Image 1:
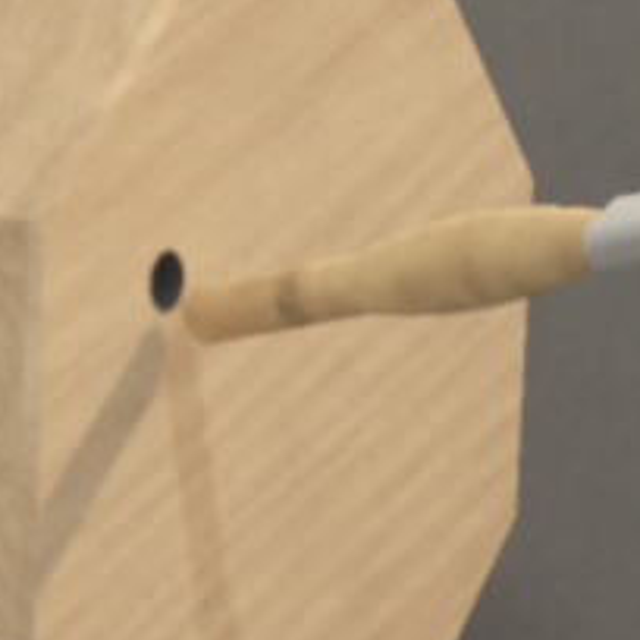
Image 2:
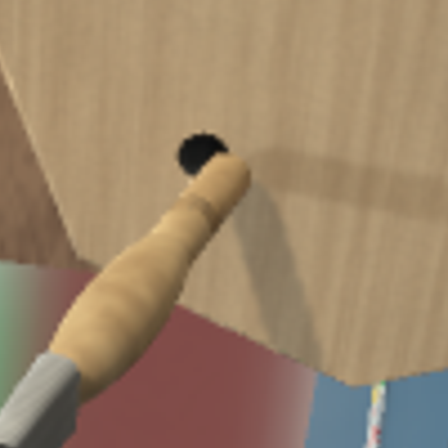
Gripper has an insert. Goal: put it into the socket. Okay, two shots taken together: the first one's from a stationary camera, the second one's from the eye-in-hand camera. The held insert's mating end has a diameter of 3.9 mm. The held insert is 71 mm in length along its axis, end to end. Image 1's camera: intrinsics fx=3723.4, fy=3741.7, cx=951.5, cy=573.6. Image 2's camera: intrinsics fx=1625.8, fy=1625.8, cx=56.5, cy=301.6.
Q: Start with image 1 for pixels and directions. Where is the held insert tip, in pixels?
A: (199, 316)
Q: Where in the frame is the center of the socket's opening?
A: (167, 281)
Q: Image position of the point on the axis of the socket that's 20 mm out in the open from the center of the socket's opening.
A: (429, 314)
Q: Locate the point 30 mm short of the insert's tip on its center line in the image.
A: (566, 244)
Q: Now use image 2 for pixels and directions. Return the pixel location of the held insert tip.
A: (230, 173)
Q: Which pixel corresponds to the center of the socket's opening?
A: (203, 156)
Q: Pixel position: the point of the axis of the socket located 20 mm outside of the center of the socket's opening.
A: (184, 290)
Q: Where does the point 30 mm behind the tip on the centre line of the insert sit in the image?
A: (78, 367)
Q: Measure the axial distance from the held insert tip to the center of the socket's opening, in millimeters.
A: 2 mm
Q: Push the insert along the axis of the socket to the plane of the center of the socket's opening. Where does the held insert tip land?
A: (231, 160)
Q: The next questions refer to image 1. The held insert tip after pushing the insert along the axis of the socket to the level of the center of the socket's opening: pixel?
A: (172, 313)
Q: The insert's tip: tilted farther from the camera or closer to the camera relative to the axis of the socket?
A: farther
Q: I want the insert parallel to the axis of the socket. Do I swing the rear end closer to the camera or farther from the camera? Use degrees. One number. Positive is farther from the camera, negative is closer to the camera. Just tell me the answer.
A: 8
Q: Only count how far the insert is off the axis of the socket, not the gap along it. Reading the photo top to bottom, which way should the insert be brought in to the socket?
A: Toward the top
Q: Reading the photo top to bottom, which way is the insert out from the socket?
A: Toward the bottom
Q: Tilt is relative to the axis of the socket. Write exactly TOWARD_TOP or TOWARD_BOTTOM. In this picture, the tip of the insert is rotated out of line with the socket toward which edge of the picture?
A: TOWARD_BOTTOM
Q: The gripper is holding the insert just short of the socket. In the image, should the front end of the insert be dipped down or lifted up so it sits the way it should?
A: up
